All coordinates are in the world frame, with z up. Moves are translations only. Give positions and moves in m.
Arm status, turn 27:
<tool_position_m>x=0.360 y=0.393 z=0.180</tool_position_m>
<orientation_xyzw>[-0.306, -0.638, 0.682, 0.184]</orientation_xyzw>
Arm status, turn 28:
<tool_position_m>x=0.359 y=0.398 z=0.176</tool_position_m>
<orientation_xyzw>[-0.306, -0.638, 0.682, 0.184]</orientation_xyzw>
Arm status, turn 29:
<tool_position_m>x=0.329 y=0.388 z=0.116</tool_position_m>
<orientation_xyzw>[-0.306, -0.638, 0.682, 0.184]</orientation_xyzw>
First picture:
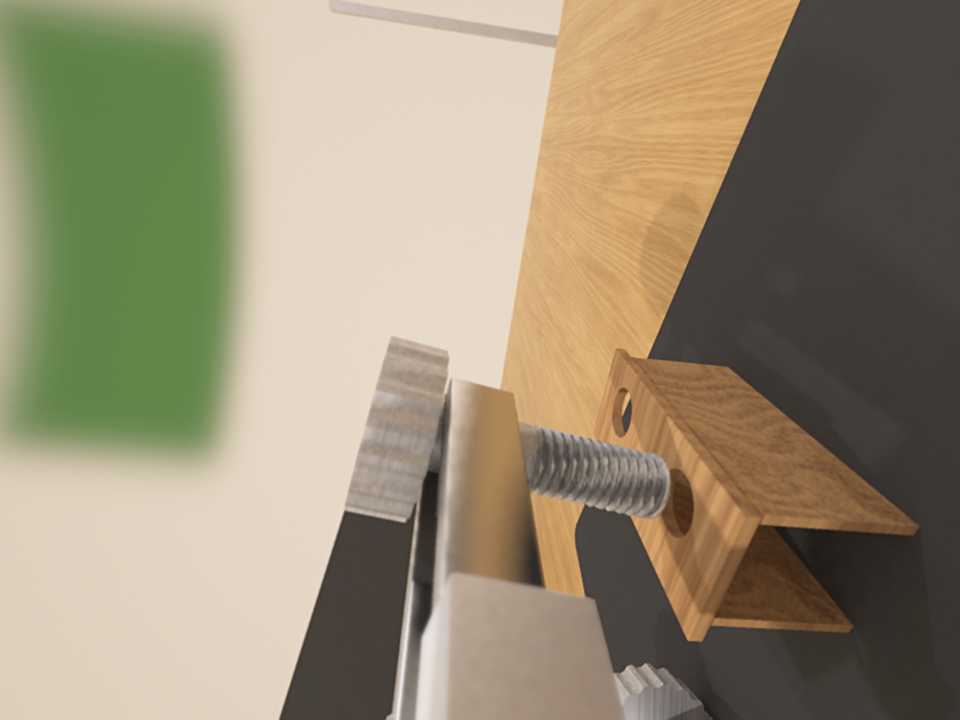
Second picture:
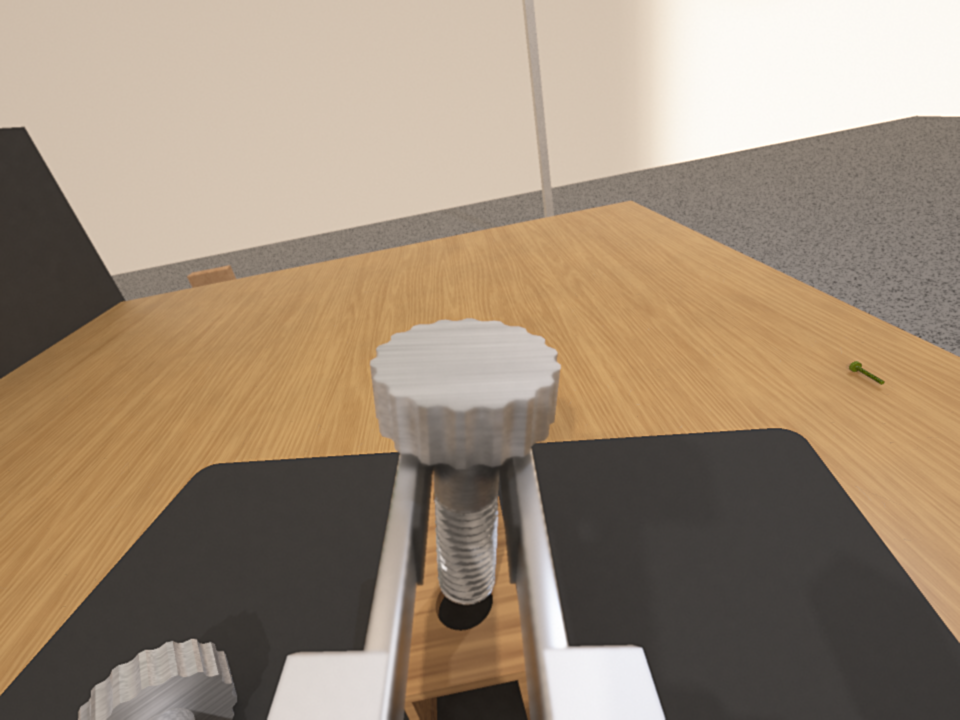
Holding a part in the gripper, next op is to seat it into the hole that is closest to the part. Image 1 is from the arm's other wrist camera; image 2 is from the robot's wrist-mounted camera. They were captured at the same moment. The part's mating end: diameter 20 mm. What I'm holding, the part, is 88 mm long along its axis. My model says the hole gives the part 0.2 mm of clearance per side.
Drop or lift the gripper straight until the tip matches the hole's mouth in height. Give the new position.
x=0.329 y=0.388 z=0.110
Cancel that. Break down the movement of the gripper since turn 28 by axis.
x=-0.030 y=-0.010 z=-0.060
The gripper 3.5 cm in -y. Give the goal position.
x=0.329 y=0.353 z=0.116
